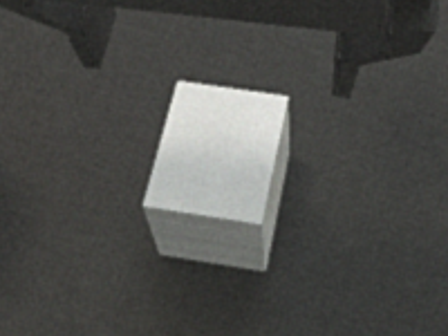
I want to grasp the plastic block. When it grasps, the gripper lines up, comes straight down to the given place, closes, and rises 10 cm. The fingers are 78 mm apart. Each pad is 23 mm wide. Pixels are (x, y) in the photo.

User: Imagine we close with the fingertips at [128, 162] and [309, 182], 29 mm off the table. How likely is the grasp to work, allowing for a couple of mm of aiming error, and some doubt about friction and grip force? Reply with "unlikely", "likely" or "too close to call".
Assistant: likely
